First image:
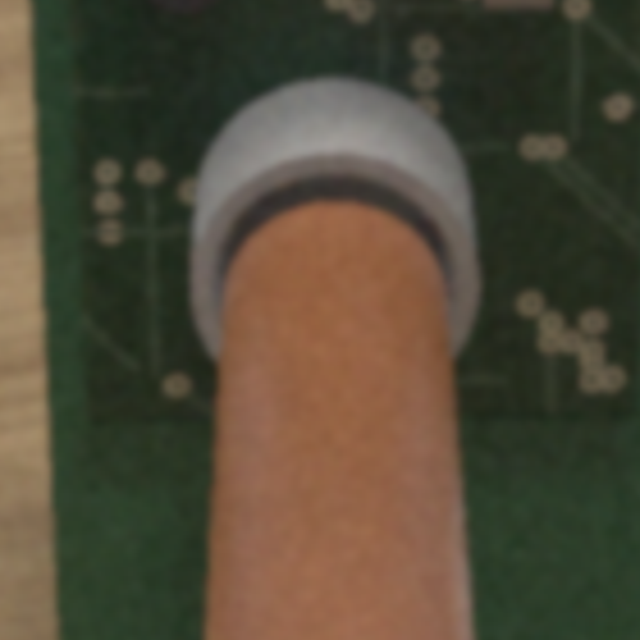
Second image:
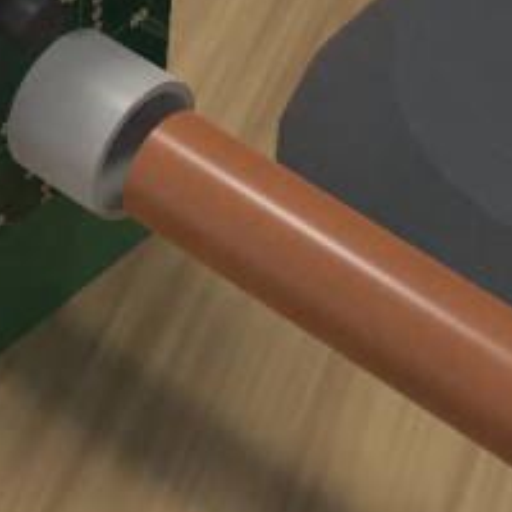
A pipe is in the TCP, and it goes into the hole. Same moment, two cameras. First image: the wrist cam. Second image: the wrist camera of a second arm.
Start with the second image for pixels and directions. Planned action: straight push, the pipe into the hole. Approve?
Yes. It's lined up and straight, so push it straight in.
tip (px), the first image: (335, 307)
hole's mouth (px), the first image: (334, 286)
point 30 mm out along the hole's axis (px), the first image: (338, 489)
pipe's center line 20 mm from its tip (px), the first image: (336, 440)
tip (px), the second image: (162, 164)
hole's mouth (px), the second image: (144, 151)
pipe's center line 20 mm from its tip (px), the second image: (296, 250)
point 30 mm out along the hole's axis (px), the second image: (347, 280)
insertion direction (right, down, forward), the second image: [-0.77, -0.53, 0.35]
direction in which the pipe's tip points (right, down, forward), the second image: [-0.77, -0.53, 0.36]
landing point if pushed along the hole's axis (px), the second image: (144, 152)
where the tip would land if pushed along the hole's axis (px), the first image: (334, 289)
